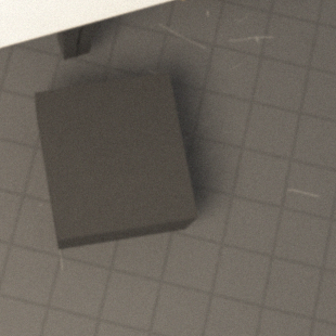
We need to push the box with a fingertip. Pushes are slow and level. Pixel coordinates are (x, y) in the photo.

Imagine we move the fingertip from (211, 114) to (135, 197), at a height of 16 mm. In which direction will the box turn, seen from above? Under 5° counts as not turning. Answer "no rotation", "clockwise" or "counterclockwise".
clockwise
